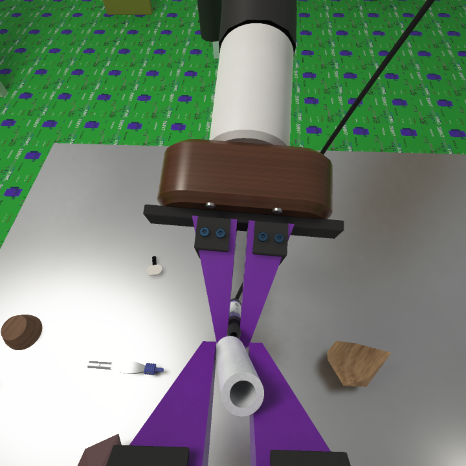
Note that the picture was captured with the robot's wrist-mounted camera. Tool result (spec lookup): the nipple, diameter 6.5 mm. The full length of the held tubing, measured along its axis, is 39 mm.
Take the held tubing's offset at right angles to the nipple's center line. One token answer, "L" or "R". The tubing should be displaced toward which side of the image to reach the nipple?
R

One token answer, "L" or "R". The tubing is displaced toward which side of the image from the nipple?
L

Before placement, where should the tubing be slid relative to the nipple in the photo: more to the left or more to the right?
It should be slid more to the right.

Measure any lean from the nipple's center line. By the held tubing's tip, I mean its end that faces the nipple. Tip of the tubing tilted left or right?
Left
